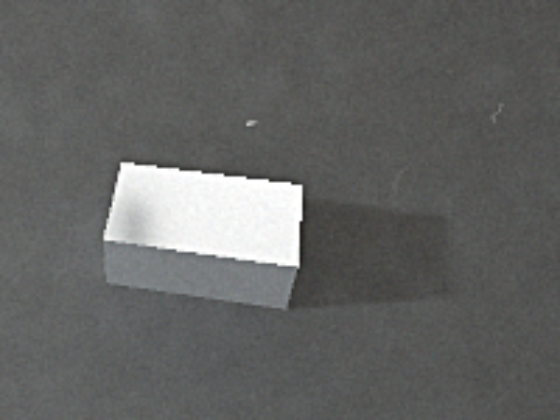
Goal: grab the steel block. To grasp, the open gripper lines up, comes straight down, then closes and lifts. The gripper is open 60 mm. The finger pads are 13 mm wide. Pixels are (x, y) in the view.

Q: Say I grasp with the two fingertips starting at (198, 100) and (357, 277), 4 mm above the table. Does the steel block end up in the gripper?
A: No
